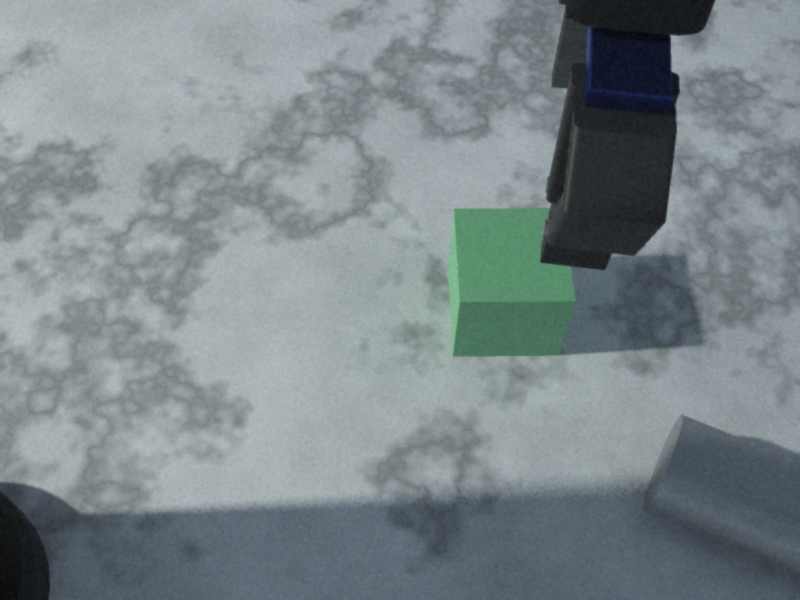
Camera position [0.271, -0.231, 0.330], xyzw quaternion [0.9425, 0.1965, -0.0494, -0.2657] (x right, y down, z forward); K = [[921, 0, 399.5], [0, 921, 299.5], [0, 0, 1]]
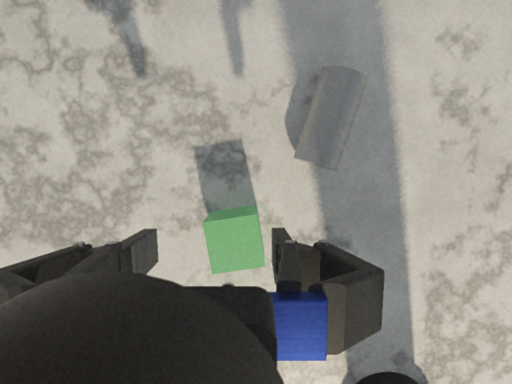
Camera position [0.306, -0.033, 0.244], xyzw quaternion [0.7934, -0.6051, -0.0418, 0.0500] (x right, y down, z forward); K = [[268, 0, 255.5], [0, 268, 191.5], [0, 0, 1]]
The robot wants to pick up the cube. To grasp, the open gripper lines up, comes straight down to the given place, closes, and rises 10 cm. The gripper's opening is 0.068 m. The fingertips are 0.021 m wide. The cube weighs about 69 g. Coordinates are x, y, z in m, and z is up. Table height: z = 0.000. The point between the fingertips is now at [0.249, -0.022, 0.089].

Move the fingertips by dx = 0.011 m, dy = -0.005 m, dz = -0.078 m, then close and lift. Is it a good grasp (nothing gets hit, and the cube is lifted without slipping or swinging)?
Yes

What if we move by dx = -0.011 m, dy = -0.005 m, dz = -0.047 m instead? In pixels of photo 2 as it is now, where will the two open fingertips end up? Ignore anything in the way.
[183, 240] and [270, 240]

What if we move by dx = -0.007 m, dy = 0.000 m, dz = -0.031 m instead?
[171, 240] and [266, 239]
